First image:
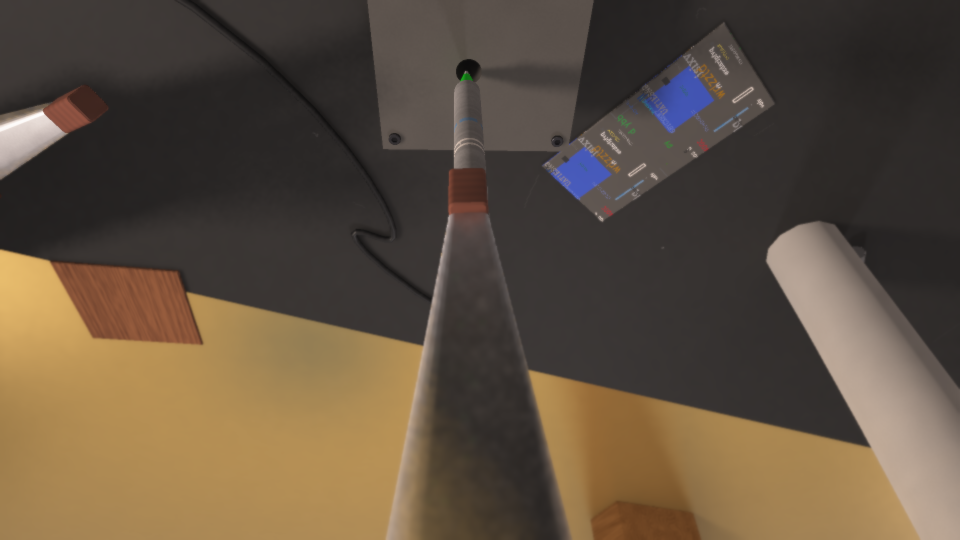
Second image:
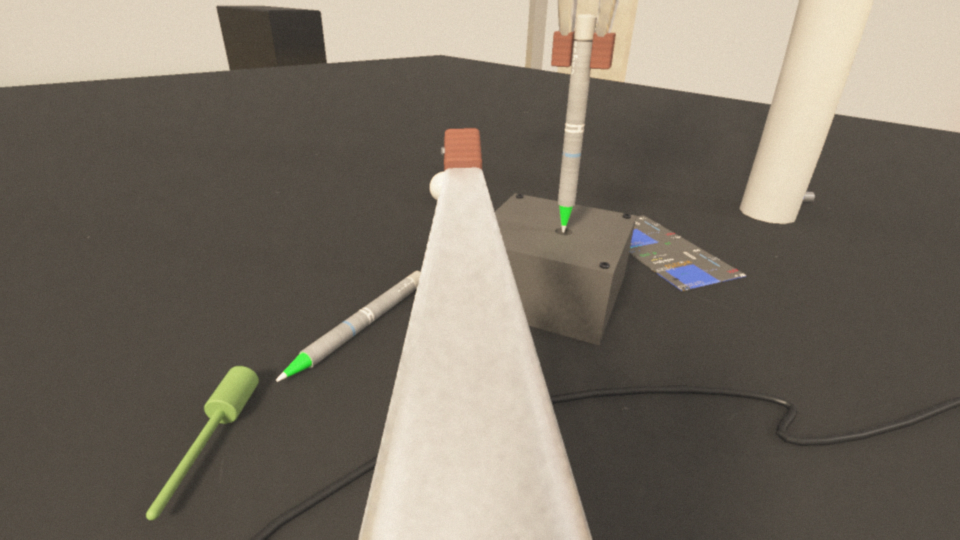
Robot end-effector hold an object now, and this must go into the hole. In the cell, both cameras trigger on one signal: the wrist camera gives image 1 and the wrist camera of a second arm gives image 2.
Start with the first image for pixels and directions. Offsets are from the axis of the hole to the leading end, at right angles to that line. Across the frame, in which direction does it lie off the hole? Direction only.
left
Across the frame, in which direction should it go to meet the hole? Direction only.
right
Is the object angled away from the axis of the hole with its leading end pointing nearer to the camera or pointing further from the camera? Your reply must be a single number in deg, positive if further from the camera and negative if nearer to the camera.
+1
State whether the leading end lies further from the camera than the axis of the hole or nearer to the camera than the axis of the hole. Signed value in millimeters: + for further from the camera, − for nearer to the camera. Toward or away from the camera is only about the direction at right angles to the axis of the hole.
0.0
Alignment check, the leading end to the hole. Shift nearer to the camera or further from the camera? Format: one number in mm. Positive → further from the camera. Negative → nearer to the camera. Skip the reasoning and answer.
0.0
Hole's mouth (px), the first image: [468, 71]
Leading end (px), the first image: [466, 71]
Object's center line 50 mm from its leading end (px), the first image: [468, 136]
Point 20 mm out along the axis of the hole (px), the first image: [469, 95]
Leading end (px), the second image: [563, 231]
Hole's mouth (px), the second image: [563, 231]
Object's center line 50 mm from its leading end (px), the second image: [572, 147]
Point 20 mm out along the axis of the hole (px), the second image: [567, 199]
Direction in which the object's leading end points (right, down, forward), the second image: [-0.01, 0.87, 0.49]
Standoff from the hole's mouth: 0.2 mm
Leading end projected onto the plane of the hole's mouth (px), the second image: [563, 232]
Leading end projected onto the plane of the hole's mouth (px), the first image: [466, 71]
